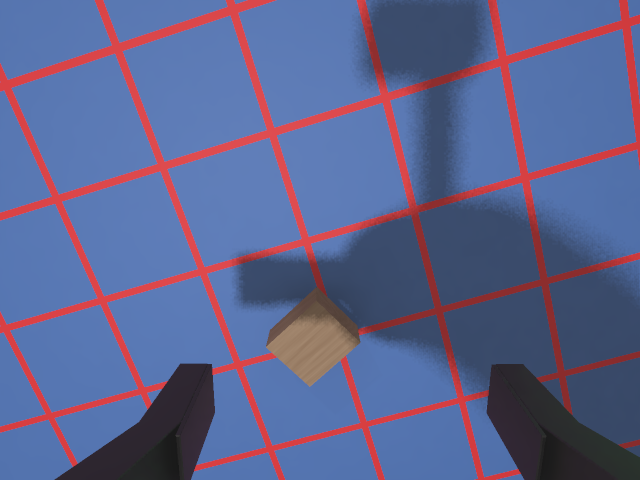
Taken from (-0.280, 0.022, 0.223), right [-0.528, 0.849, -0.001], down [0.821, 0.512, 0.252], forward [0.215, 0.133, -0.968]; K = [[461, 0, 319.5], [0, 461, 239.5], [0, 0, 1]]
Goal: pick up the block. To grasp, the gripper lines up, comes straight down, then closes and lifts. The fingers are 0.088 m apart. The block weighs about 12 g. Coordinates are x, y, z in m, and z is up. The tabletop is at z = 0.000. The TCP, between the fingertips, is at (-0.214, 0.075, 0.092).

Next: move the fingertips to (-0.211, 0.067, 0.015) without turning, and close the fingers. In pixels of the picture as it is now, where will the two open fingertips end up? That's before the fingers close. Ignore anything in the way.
(232, 295) and (414, 296)

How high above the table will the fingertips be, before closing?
0.015 m

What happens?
A finger catches its edge, and pushes it aside.
